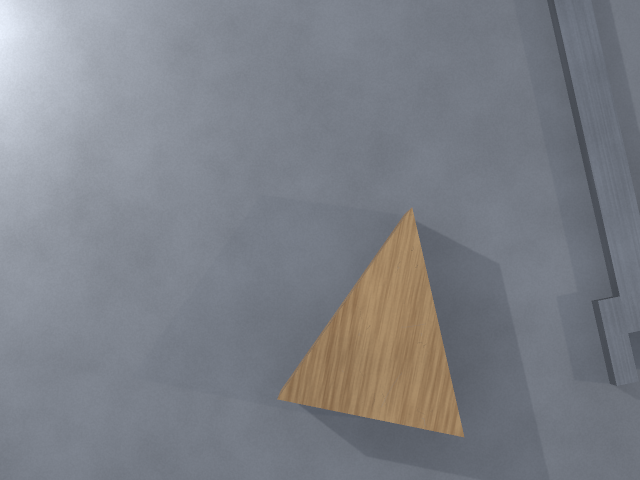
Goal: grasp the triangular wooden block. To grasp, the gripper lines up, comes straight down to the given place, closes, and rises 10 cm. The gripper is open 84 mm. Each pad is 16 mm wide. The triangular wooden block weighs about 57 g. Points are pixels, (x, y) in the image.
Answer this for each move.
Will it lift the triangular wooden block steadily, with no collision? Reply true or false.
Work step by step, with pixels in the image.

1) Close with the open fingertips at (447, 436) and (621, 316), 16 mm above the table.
Way in: a finger hits the triangular wooden block at (439, 426).
Answer: false
